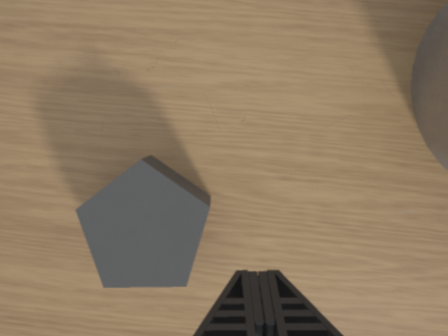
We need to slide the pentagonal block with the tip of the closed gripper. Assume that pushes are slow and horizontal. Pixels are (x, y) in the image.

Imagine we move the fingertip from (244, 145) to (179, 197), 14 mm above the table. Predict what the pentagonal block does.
It slides along with almost no turn.
